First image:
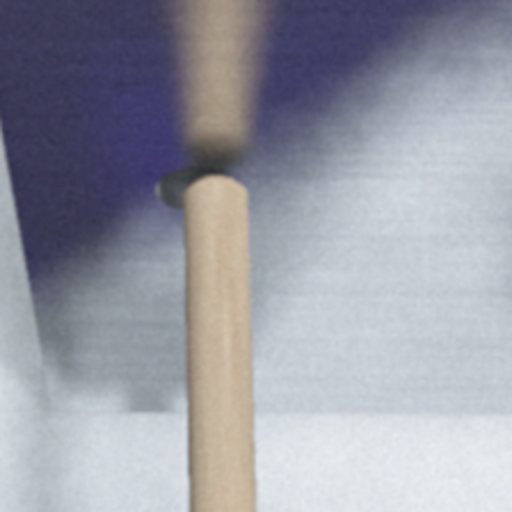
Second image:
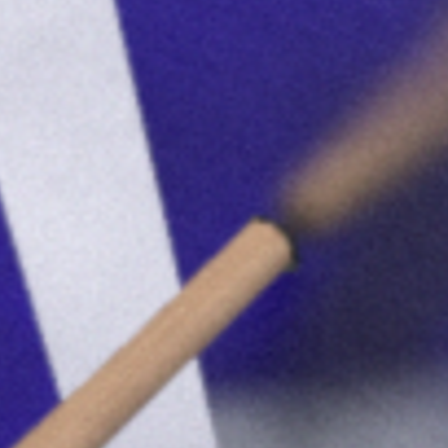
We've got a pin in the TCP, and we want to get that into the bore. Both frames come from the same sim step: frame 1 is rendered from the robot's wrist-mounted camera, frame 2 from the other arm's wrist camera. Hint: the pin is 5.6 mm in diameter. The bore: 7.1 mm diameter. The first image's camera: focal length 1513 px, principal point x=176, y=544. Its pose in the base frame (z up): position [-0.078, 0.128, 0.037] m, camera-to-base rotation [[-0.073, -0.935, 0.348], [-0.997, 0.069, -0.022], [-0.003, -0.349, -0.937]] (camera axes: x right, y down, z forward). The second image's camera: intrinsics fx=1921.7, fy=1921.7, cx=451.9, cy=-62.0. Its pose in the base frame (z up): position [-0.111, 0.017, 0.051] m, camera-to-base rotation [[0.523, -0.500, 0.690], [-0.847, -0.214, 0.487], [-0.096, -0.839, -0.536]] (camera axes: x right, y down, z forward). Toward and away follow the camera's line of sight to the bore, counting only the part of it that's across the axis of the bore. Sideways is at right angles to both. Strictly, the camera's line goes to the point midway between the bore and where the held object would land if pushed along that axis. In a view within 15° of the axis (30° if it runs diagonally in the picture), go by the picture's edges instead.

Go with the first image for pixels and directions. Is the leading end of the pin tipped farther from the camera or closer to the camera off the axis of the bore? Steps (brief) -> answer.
Leading end at x=215, y=187
20 mm back along its center line: x=220, y=397
If it were straight, that would be at x=215, y=394
The difference has a component of 3.3 px farther from the camera
At about 5.32 px/mm, that's 3.3 / 5.32 = 0.6 mm
Its rear end leans asin(0.6 / 20) = 2° that way, so its leading end points closer to the camera
Answer: Closer
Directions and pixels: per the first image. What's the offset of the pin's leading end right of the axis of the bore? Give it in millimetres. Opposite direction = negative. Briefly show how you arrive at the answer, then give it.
Leading end at x=215, y=187, bore at x=196, y=190
Gap along the axis ≈ 1.3 mm
Pushed straight in, it lands at x=215, y=174
Its miss has a component of 19.4 px right
Scale that way ≈ 11.33 px/mm
Offset = 19.4 / 11.33 = 1.7 mm
Answer: 1.7
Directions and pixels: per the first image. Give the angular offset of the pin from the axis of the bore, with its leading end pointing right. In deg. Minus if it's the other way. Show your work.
Leading end at x=215, y=187
20 mm back along its center line: x=220, y=397
If it were straight, that would be at x=215, y=394
The difference has a component of 4.6 px right
At about 12.08 px/mm, that's 4.6 / 12.08 = 0.4 mm
Its rear end leans asin(0.4 / 20) = 1° that way, so its leading end points left
Answer: -1
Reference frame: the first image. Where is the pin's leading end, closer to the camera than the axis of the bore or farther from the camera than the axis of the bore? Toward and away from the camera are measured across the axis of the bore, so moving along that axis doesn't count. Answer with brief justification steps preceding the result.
The first image: leading end at x=215, y=187, bore at x=196, y=190
The second image: leading end at x=274, y=239, bore at x=273, y=244
Let g be the gap along the axis, d the offset away from the first image's camera, and s the offset to the right in the first image
s ≈ 1.7 mm
In the first image it looks -0.2 mm out along the axis: 0.83 g + 0.55 d = -0.2
In the second image it looks -0.3 mm across the axis (down is positive): 0.67 d + 0.74 s = -0.3
Solving: g = 1.3 mm, d = -2.3 mm
Answer: Closer
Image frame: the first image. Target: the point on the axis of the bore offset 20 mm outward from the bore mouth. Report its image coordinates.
x=195, y=393
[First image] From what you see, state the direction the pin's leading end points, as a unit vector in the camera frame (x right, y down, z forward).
[-0.01, -0.95, 0.32]
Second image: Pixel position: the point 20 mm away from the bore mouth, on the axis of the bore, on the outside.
x=136, y=367
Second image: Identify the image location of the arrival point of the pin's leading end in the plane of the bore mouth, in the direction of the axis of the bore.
x=282, y=231
